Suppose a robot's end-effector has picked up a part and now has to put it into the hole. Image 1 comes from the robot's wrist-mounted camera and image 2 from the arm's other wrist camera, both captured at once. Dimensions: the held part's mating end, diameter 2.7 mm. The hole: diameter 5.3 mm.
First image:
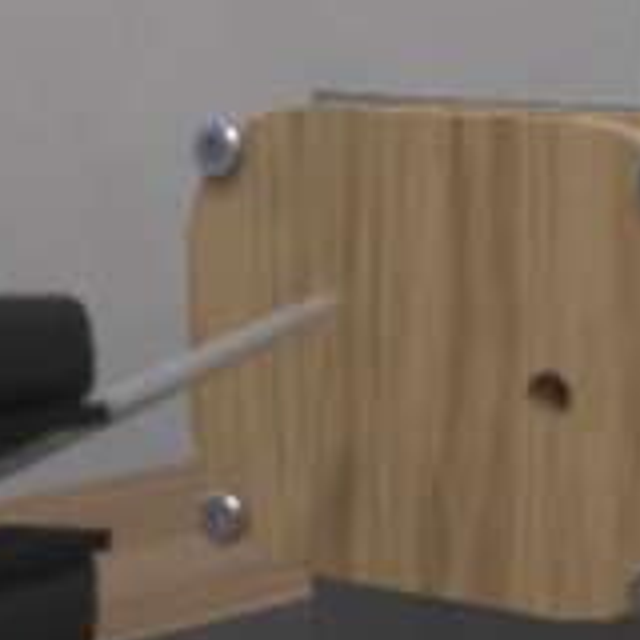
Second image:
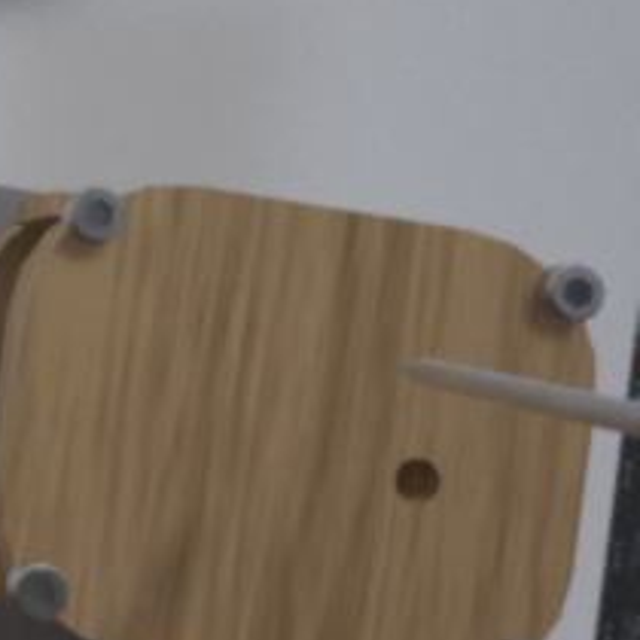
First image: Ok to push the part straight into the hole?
Not yet. Swing the part's rear end 6° up in the image, pivoting on its tip. Shift the part 16.9 mm down in the image and 9.5 mm closer to the camera. Then slide it straight in.
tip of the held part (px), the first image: [344, 297]
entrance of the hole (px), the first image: [548, 396]
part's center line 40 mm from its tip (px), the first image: [37, 441]
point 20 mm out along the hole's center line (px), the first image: [457, 442]
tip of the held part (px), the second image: [394, 365]
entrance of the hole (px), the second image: [417, 480]
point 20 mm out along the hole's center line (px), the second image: [577, 515]
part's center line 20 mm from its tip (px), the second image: [577, 405]
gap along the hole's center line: 15.1 mm
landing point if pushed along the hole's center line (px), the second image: [297, 359]
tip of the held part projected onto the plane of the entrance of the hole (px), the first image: [422, 277]
